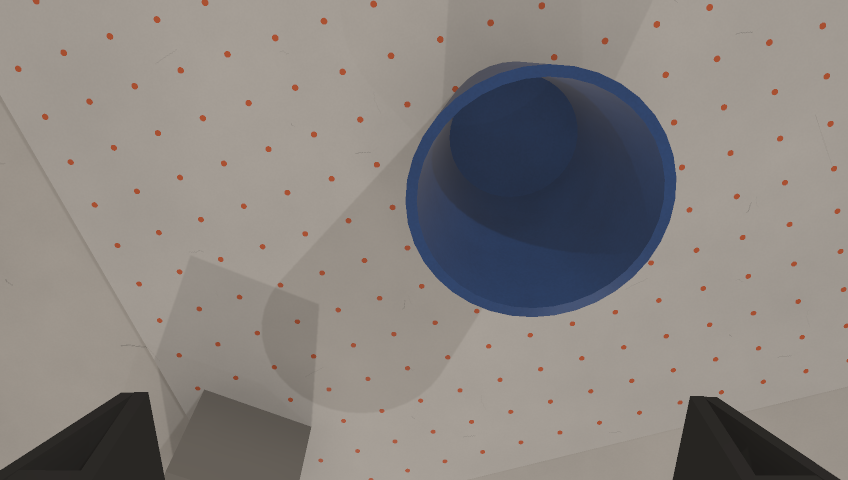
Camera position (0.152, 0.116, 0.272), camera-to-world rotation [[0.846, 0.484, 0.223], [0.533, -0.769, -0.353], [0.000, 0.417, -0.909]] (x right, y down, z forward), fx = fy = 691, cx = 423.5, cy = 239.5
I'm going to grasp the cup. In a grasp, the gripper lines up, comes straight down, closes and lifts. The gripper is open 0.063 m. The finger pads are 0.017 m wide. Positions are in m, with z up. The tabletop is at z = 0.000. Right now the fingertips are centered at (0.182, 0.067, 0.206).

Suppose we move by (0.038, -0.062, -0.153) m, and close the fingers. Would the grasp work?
No.
